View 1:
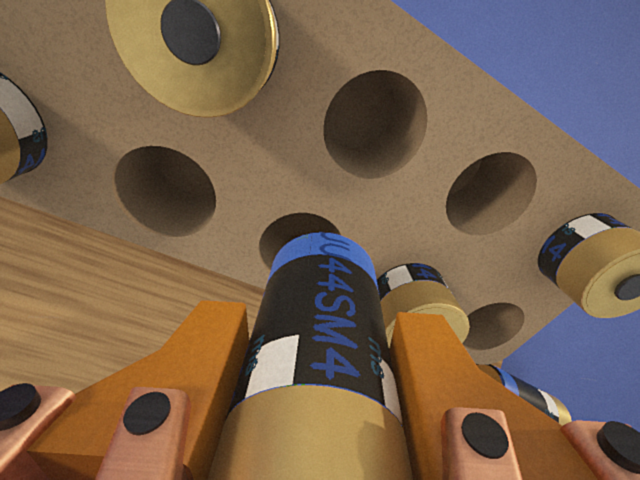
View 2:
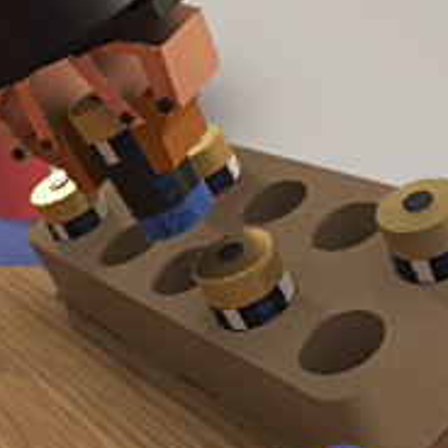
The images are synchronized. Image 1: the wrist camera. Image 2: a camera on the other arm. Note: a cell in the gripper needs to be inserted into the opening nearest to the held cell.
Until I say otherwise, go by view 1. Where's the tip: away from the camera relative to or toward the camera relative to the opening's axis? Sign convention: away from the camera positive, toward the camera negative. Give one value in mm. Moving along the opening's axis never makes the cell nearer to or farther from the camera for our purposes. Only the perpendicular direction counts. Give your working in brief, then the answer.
View 1: tip at [322, 276], opening at [301, 250]
View 2: tip at [180, 218], opening at [185, 270]
Let g be the gap along the axis, d the offset away from view 1's camera, and s the offset to the right in view 1
s ≈ 5.3 mm
In view 1 it looks 6.8 mm out along the axis: 0.56 g + 0.83 d - 0.04 s = 6.8
In view 2 it looks 16.1 mm out along the axis: 0.87 g - 0.39 d - 0.3 s = 16.1
Solving: g = 18.5 mm, d = -4.0 mm
Answer: -4.0

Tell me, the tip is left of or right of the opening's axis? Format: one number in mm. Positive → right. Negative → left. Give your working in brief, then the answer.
Tip at [322, 276], opening at [301, 250]
Gap along the axis ≈ 18.6 mm
Pushed straight in, it lands at [318, 238]
Its miss has a component of 17.3 px right
Scale that way ≈ 3.27 px/mm
Offset = 17.3 / 3.27 = 5.3 mm
Answer: 5.3

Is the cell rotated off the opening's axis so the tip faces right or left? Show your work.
Tip at [322, 276]
30 mm back along its center line: [316, 383]
If it were straight, that would be at [336, 385]
The difference has a component of 19.6 px left
At about 5.84 px/mm, that's 19.6 / 5.84 = 3.4 mm
Its back end leans asin(3.4 / 30) = 7° that way, so its tip points right
Answer: right

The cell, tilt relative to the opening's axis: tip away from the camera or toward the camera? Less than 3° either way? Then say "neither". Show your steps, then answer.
If it were straight, the cell would be seen about 39° from end-on
It's seen about 37° from end-on
Its back end leans 39 - 37 = 2° toward the camera, so its tip points away from the camera
Answer: neither
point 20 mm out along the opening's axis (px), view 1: [303, 294]
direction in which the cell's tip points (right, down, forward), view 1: [0.04, -0.50, 0.86]
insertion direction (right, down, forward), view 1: [-0.07, -0.53, 0.85]
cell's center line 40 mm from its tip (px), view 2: [118, 119]
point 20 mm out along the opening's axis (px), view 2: [160, 224]
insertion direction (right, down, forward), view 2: [0.39, 0.76, 0.52]
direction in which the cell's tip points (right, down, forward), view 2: [0.48, 0.76, 0.44]
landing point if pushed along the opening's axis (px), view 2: [202, 261]
